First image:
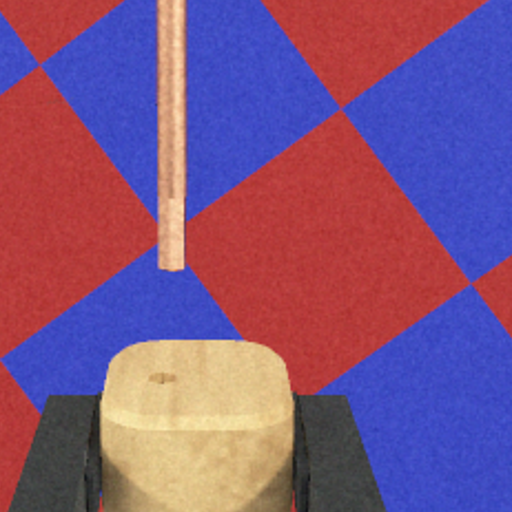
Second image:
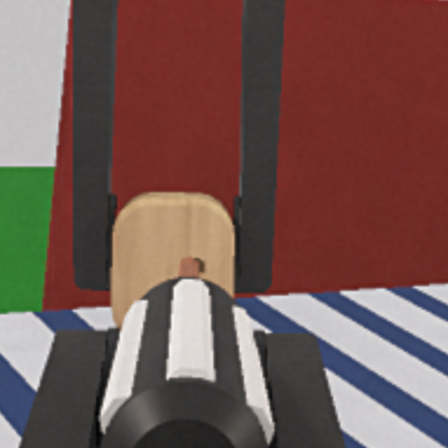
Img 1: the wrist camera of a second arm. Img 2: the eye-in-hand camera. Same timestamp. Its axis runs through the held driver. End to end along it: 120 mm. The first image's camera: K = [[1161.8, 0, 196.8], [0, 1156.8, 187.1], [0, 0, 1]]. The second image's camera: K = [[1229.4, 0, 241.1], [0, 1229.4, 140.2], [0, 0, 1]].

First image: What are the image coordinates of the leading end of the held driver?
(172, 268)
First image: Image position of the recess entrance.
(161, 377)
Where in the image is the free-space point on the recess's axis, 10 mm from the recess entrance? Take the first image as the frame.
(161, 309)
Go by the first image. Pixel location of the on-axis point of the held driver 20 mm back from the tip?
(172, 121)
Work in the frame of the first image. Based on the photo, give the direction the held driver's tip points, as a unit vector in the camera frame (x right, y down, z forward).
[0.00, 0.99, 0.17]
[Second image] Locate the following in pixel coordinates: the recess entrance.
(196, 267)
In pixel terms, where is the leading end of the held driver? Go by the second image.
(188, 265)
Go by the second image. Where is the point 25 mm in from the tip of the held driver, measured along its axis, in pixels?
(188, 290)
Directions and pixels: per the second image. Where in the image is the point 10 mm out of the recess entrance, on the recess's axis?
(196, 274)
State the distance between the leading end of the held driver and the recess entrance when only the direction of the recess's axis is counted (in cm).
1.67 cm
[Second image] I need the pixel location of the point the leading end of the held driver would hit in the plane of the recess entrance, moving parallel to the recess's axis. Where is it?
(188, 254)
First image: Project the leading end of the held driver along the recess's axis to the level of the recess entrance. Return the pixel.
(173, 385)
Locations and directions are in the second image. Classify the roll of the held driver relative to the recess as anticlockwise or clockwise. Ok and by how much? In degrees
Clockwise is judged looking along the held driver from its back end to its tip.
Unclear from this view: probably between 35° clockwise and 5° clockwise. I'd look again from closer, or from another side.
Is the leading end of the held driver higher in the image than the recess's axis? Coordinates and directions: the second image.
Yes
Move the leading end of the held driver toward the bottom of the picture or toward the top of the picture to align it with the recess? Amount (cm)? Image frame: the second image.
Down, 0.27 cm
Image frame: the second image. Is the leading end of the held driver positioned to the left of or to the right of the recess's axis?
Left
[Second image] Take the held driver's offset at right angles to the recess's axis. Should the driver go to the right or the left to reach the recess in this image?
The right
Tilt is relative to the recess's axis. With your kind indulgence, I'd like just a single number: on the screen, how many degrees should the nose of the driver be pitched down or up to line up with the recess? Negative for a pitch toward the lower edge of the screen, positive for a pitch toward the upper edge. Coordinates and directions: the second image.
-2°
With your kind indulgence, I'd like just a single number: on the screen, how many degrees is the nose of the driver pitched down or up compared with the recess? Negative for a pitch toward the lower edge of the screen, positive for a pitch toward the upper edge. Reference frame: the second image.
+2°
